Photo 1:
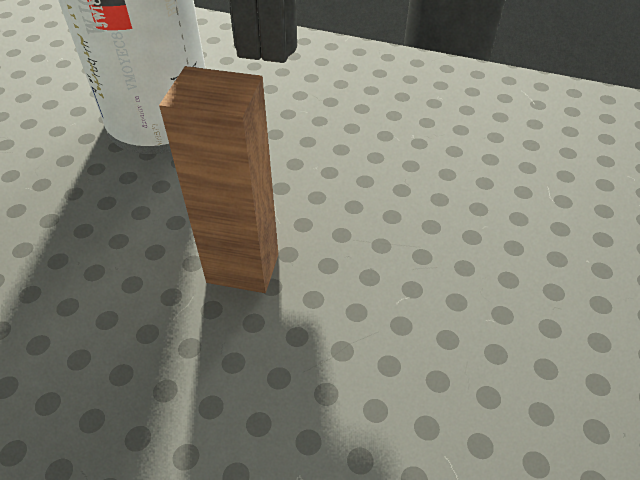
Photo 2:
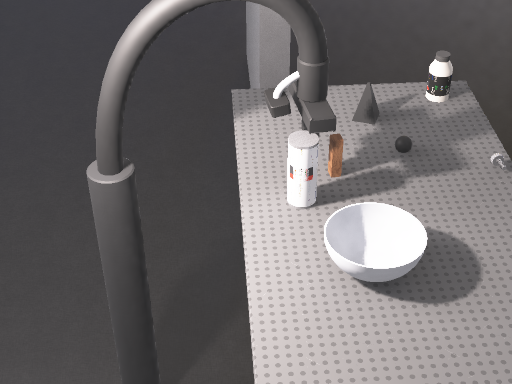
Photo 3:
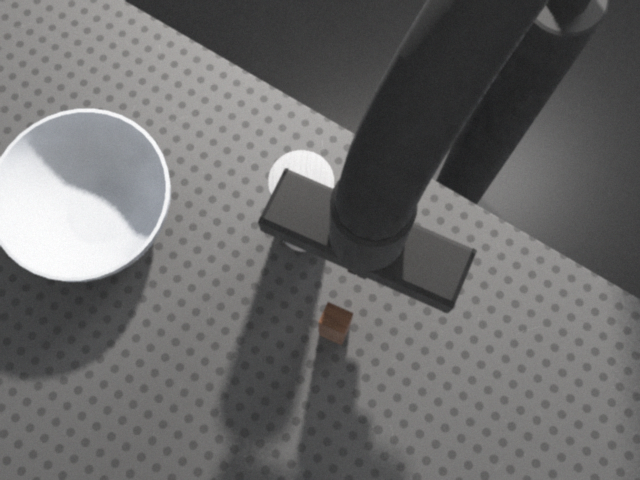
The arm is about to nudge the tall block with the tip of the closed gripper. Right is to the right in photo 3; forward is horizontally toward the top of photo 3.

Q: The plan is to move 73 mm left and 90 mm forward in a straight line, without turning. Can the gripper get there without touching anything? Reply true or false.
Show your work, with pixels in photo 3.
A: Path of the gripper's tip: (359, 268) to (278, 171)
Height above the table: 65 mm to 65 mm
After 25 mm, a finger hits the can at (323, 202).
Answer: false
